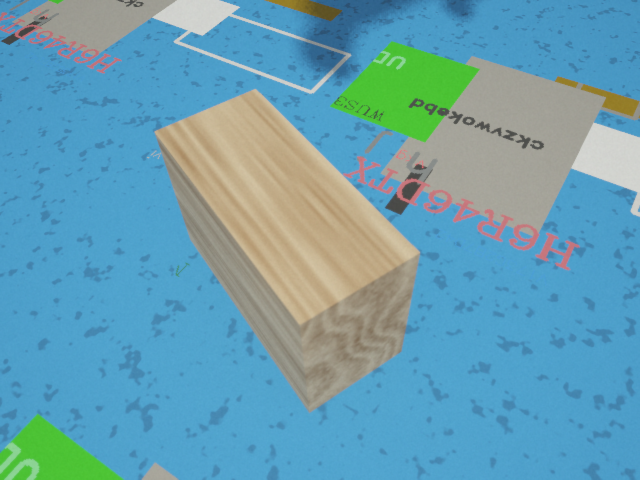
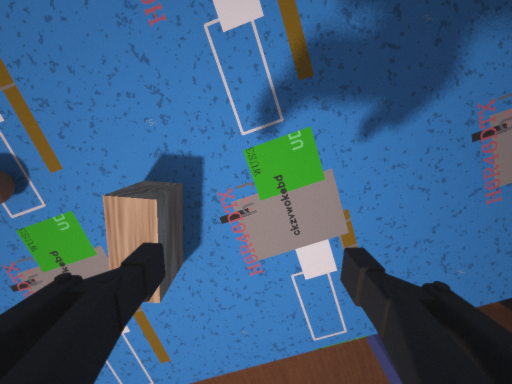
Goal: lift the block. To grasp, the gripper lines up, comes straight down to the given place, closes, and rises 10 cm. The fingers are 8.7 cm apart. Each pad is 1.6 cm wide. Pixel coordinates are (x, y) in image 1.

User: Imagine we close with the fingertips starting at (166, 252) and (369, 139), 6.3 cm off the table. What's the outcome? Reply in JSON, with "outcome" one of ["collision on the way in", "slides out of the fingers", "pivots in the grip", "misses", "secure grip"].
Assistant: {"outcome": "secure grip"}
